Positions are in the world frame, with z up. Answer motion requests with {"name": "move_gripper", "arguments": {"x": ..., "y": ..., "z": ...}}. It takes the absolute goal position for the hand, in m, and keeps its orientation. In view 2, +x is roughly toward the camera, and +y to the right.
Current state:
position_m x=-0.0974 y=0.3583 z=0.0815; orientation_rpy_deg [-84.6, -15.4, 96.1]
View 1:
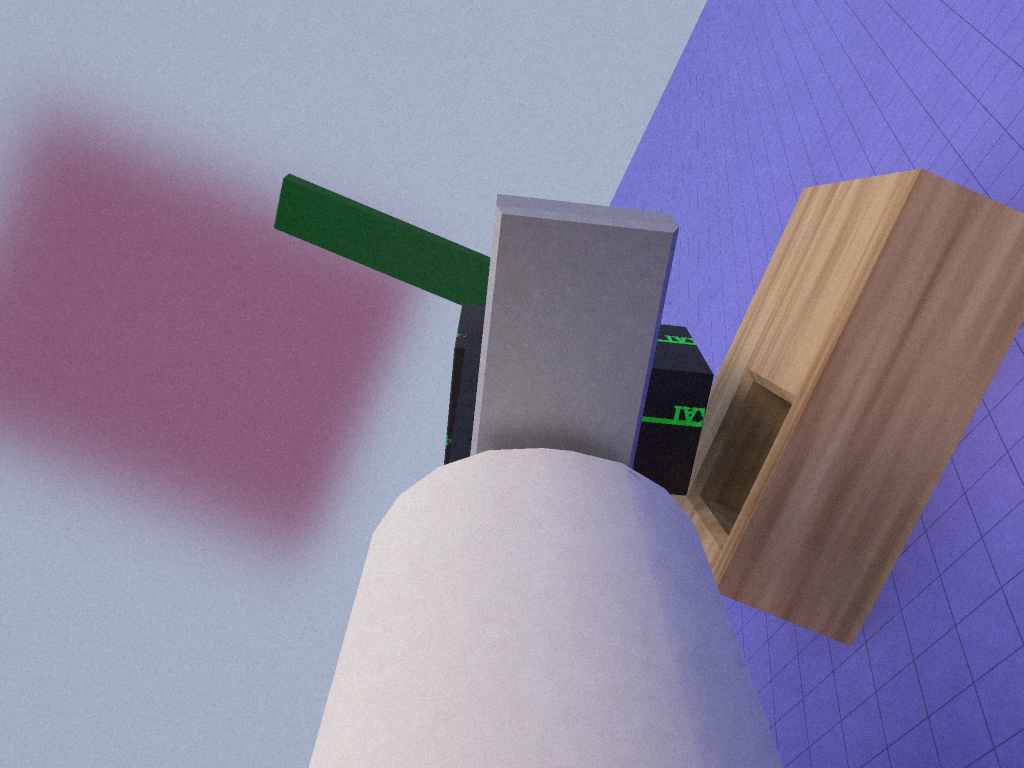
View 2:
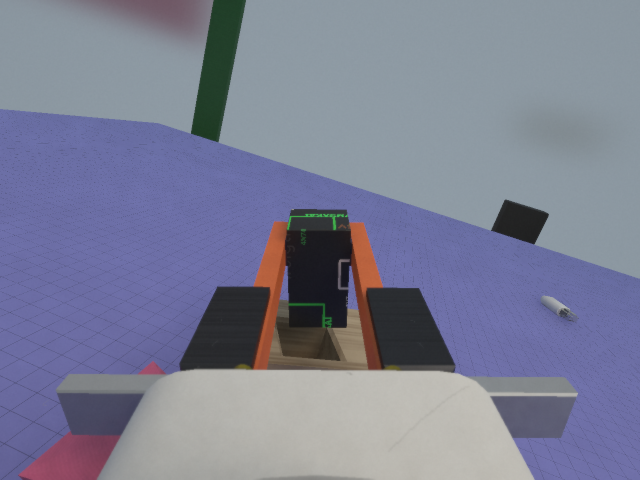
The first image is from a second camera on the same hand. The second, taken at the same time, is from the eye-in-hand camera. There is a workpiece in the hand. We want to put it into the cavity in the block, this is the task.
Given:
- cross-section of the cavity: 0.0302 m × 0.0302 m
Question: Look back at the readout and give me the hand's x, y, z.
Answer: x=-0.0974 y=0.3583 z=0.0815
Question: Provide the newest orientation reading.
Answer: [-84.6, -15.4, 96.1]
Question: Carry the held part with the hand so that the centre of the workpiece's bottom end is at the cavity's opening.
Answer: {"name": "move_gripper", "arguments": {"x": -0.0890, "y": 0.3570, "z": 0.0697}}
